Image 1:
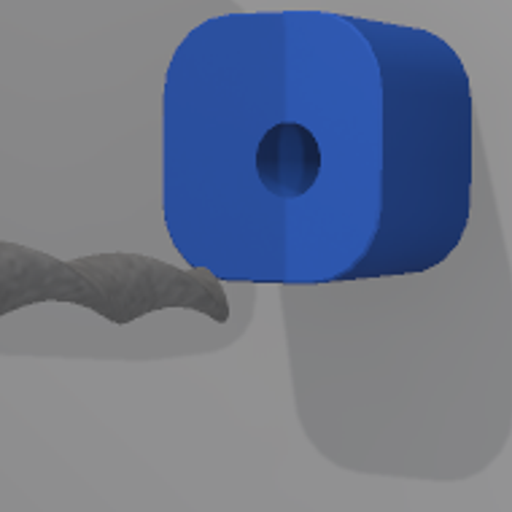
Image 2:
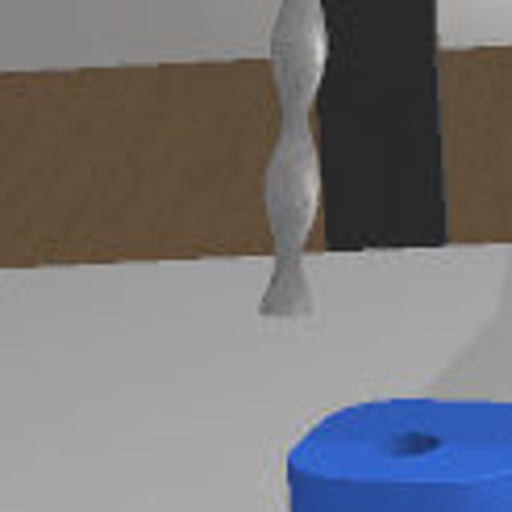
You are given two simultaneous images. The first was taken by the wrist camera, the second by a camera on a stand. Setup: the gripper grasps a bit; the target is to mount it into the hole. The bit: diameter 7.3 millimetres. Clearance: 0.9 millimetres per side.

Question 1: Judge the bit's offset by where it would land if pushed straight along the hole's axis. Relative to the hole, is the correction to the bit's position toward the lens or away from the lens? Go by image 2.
Toward the lens

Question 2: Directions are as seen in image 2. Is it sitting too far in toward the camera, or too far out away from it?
Too far out away from it

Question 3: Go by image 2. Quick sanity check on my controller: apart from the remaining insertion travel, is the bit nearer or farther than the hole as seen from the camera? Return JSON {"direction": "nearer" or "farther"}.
{"direction": "farther"}

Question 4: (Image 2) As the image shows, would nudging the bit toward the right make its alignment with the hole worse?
No

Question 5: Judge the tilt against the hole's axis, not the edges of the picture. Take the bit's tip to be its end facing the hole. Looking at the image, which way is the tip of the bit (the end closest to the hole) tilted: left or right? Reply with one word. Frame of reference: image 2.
left

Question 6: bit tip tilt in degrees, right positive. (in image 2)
-7
